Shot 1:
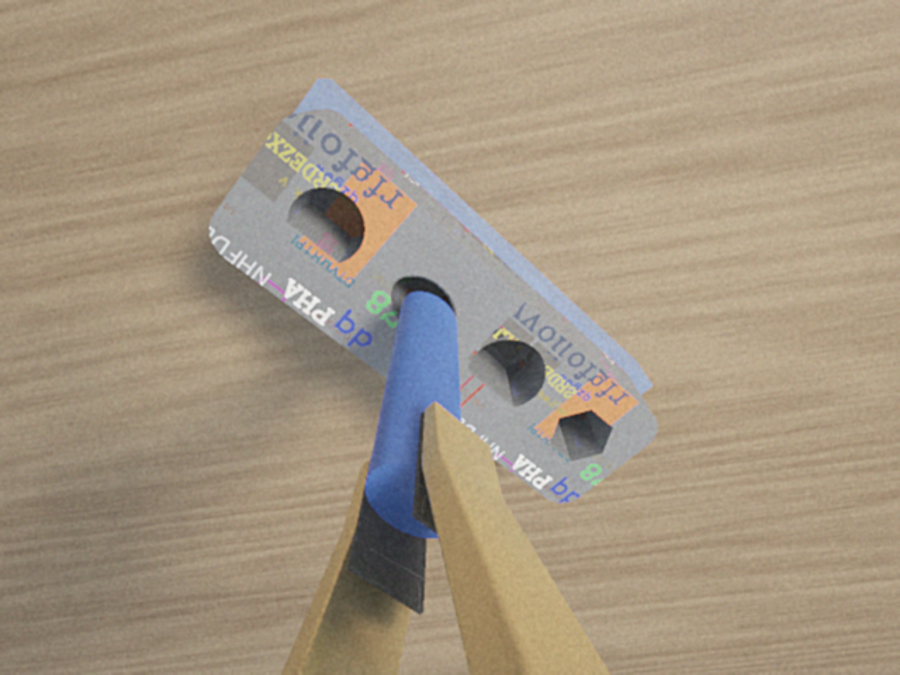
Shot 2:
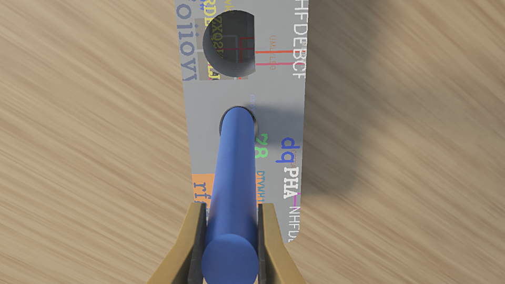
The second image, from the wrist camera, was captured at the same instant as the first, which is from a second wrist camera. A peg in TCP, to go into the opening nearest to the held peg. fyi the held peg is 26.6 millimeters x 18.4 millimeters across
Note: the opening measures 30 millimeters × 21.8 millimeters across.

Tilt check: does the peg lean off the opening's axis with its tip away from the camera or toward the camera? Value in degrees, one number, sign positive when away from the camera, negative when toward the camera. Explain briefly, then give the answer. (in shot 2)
Tip at (238, 128)
50 mm back along its center line: (235, 173)
If it were straight, that would be at (235, 173)
The difference has a component of 0.0 px toward the camera
At about 1.9 px/mm, that's 0.0 / 1.9 = 0.0 mm
Its rear end leans asin(0.0 / 50) = 0° that way
Final answer: 0
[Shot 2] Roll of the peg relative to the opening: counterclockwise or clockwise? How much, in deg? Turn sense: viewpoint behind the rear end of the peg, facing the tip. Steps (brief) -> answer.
Across its tip, its midline runs from (222, 128) to (254, 129)
Matched to the opening, that would run from (222, 129) to (254, 128)
So it's rolled about 2° clockwise
Final answer: 2° clockwise
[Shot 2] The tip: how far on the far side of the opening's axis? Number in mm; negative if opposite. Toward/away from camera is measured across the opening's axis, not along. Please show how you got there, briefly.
Shot 2: tip at (238, 128), opening at (239, 130)
Shot 1: tip at (429, 317), opening at (422, 305)
Let g be the gap along the axis, d the offset away from shot 2's camera, and s the offset to the right in shot 2
s ≈ -0.7 mm
In shot 2 it looks -1.0 mm out along the axis: 0.41 g + 0.91 d = -1.0
In shot 1 it looks 4.5 mm out along the axis: 0.38 g - 0.59 d + 0.71 s = 4.5
Solving: g = 6.7 mm, d = -4.1 mm
Final answer: -4.1
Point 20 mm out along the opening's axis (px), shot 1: (420, 325)
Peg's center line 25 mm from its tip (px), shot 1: (427, 344)
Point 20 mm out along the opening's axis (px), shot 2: (238, 145)
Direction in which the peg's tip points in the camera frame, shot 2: [0.00, -0.43, 0.90]
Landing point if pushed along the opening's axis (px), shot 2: (238, 124)
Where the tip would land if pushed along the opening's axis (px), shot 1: (430, 311)
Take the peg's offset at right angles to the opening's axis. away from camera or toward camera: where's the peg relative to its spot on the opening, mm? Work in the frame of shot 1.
away from camera, 2.2 mm
